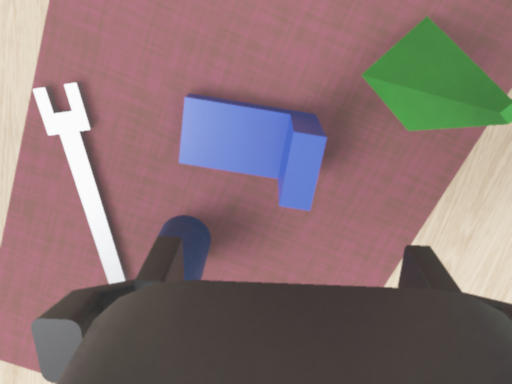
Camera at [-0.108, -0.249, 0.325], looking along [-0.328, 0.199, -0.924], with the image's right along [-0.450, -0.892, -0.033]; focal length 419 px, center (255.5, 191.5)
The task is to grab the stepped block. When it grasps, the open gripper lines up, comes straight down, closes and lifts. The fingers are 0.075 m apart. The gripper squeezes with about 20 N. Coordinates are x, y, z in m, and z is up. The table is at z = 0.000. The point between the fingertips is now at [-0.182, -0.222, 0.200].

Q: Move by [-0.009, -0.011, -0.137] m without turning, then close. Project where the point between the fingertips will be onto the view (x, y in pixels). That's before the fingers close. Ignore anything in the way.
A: [303, 153]

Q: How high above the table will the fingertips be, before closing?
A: 0.063 m

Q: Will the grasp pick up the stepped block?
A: Yes

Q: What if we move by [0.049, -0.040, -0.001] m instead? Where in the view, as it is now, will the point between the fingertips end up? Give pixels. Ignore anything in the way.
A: [346, 78]

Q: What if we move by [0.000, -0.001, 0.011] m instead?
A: [296, 278]

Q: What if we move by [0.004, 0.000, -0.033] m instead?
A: [283, 213]

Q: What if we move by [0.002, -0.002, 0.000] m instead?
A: [295, 255]

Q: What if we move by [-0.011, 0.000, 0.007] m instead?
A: [305, 298]

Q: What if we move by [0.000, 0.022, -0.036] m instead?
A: [241, 236]

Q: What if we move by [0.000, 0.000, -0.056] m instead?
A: [286, 197]

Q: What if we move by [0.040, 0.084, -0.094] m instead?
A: [117, 172]
